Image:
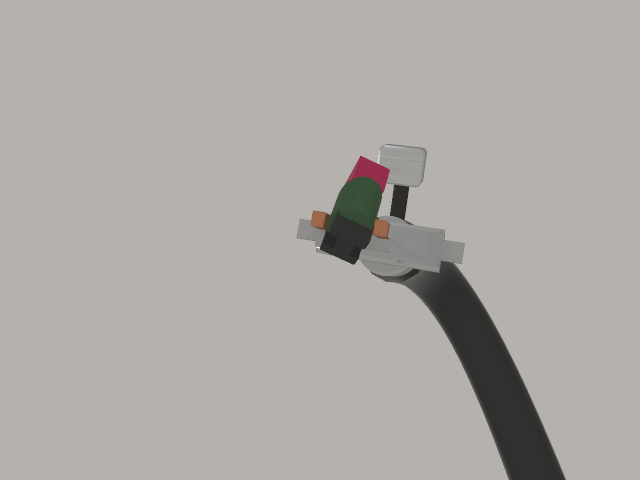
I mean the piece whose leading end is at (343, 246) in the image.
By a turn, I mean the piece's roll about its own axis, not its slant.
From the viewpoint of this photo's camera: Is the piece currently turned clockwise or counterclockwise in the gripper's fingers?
Clockwise
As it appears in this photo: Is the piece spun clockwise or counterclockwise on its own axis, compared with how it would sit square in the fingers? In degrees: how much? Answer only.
Clockwise, 24°
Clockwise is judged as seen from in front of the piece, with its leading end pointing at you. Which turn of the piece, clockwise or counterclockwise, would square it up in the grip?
Counterclockwise
